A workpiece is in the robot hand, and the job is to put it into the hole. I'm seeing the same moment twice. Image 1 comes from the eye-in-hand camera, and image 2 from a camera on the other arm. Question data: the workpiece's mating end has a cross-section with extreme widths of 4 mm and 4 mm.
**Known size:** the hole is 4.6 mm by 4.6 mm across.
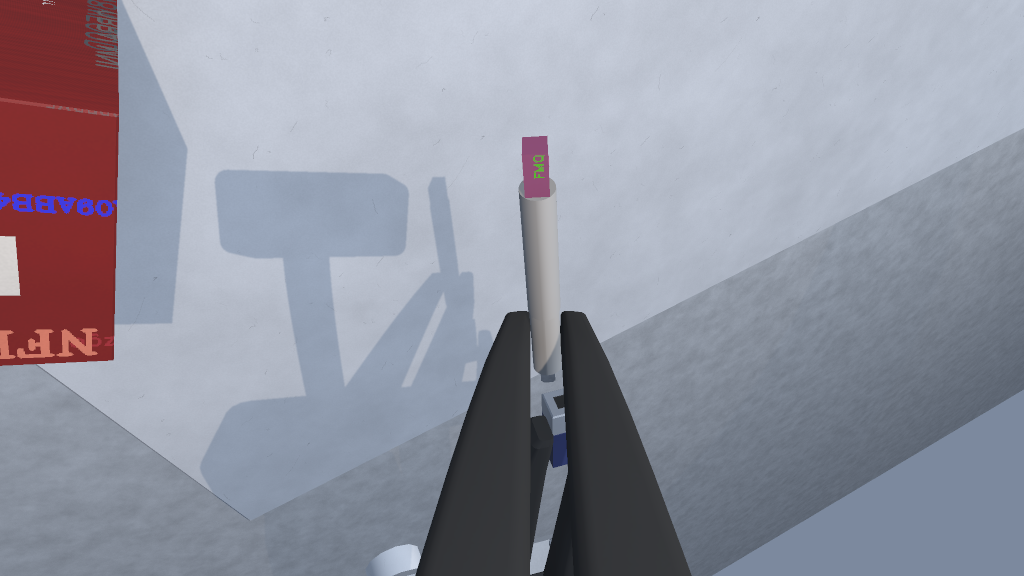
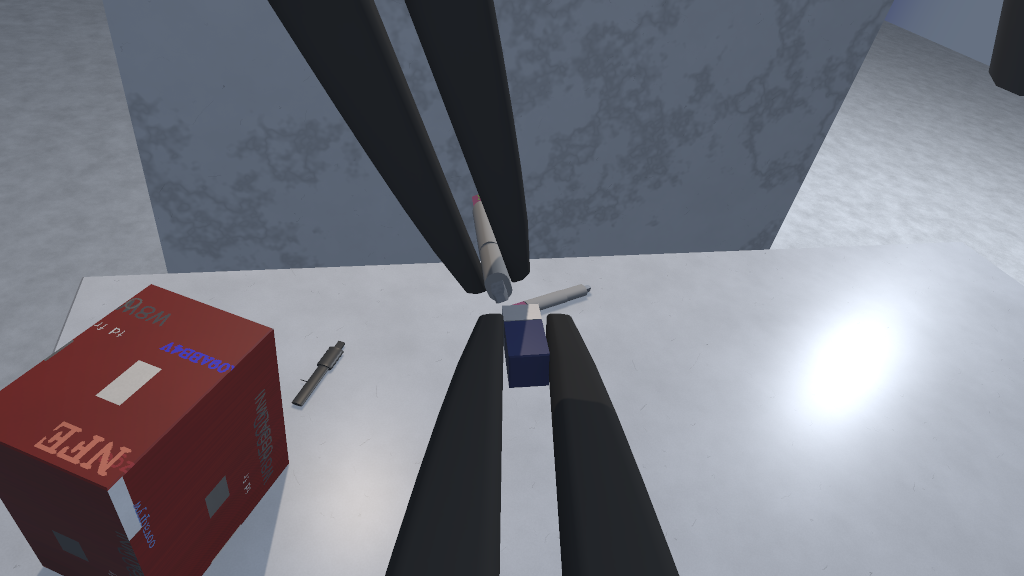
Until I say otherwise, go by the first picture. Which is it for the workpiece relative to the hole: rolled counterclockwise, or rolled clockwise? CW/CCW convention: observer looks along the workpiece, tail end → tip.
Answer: Clockwise

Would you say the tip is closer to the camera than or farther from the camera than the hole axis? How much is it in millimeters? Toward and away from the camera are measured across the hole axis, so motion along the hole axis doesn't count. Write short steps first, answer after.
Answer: The first picture: tip at (548, 379), hole at (563, 401)
The second picture: tip at (500, 299), hole at (519, 319)
Let g be the gap along the axis, d the offset away from the first picture's camera, and s the offset to the right in the first picture
s ≈ -4.3 mm
In the first picture it looks 6.1 mm out along the axis: 0.67 g + 0.74 d + 0.01 s = 6.1
In the second picture it looks 7.0 mm out along the axis: 0.57 g - 0.81 d + 0.16 s = 7.0
Solving: g = 11.1 mm, d = -1.7 mm
=> 1.7 mm closer

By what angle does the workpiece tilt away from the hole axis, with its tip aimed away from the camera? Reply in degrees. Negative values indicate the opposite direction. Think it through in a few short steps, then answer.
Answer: If it were straight, the workpiece would be seen about 44° from end-on
It's seen about 44° from end-on
Its tail end leans 44 - 44 = 0°
=> 0

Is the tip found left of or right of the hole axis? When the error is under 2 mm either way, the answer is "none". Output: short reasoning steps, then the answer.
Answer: Tip at (548, 379), hole at (563, 401)
Gap along the axis ≈ 11.1 mm
Pushed straight in, it lands at (548, 405)
Its miss has a component of 14.6 px left
Scale that way ≈ 3.36 px/mm
Offset = 14.6 / 3.36 = 4.3 mm
=> Left

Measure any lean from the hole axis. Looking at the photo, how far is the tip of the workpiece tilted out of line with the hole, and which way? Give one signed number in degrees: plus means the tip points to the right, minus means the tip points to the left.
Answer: 2°

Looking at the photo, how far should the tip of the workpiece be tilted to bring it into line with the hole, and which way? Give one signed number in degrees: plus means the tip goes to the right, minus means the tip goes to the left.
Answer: -2°

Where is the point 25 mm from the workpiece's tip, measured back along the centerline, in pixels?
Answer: (544, 312)

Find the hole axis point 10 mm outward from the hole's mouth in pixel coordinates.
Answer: (563, 377)

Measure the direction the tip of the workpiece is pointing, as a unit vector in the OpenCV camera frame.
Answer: [0.08, 0.79, 0.61]

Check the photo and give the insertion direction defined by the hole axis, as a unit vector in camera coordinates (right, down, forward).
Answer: [0.05, 0.80, 0.60]

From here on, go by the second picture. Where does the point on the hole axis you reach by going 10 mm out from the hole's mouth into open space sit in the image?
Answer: (516, 300)

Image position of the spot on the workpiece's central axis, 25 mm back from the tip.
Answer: (493, 259)

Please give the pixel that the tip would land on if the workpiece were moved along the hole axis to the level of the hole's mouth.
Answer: (503, 319)

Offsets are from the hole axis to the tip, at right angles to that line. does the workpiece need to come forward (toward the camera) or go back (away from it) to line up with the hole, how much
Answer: back, 0.7 mm

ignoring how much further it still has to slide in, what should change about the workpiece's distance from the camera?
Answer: make it farther

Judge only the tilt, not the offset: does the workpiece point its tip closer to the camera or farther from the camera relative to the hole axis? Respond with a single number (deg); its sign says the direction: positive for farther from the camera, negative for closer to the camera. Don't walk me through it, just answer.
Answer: 0
